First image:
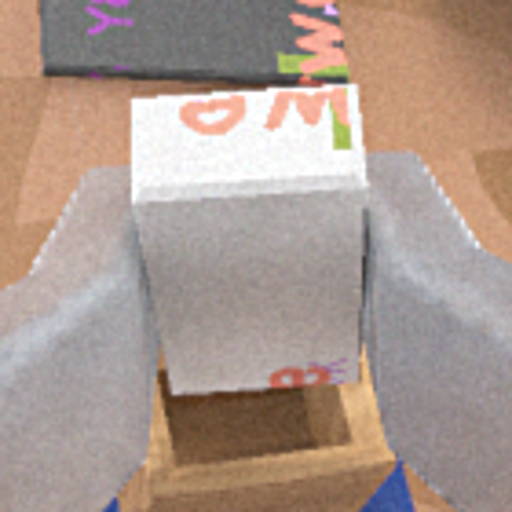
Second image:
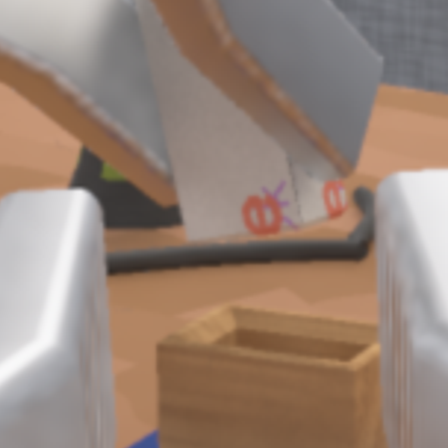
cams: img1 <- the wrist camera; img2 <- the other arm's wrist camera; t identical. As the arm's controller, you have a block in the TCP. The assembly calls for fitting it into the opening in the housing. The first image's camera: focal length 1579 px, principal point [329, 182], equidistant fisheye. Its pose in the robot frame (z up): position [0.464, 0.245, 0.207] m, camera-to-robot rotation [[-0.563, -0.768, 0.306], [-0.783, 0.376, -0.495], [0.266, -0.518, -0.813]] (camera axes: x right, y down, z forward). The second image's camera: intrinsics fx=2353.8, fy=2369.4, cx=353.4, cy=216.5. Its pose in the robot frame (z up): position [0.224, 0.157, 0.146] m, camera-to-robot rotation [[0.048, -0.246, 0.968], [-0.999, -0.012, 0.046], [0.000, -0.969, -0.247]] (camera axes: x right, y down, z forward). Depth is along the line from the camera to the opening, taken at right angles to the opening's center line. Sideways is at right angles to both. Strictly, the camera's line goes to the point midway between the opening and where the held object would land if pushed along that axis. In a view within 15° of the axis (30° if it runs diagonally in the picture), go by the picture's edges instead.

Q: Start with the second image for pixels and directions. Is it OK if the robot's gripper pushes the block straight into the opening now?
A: Not yet. Swing the block's back end 12 deg right and 10 deg towards the camera, pivoting on its tip. Twist it 10 deg counterclockwise, as seen from its back end. Move the block 2 mm right and 1 mm towards the camera. Then push it straight in.
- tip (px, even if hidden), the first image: [263, 347]
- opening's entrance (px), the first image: [259, 399]
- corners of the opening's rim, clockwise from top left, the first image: [158, 361], [333, 341], [359, 436], [180, 460]
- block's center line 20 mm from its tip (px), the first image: [254, 243]
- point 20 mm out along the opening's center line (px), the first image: [308, 313]
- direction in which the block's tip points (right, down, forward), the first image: [0.00, 0.53, 0.85]
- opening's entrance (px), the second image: [286, 333]
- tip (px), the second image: [269, 231]
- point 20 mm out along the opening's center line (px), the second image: [285, 174]
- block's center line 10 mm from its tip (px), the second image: [251, 151]
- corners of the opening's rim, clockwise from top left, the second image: [195, 336], [236, 312], [376, 330], [339, 355]
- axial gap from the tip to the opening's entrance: 13 mm
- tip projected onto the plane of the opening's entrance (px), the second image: [270, 330]
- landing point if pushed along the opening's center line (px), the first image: [235, 399]
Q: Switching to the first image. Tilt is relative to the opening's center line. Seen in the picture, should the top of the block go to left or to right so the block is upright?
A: right
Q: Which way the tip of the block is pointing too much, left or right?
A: It points too much to the right.
